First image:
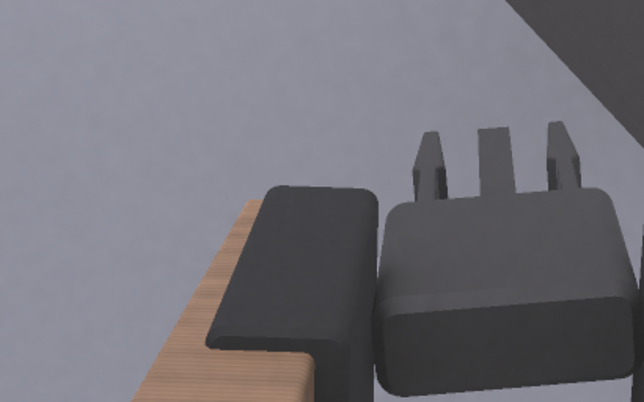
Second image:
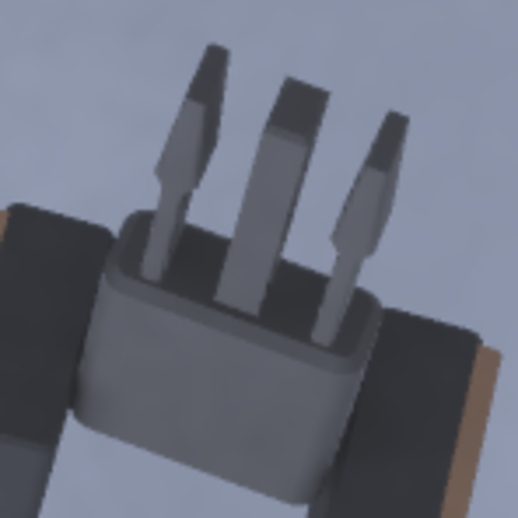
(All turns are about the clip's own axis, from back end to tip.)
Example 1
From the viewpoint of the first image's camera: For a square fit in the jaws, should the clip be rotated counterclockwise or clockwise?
Clockwise
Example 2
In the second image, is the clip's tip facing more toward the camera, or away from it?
Toward
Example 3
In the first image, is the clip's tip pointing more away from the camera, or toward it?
Away
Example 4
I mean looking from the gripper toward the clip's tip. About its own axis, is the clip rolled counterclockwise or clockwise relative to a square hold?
Counterclockwise
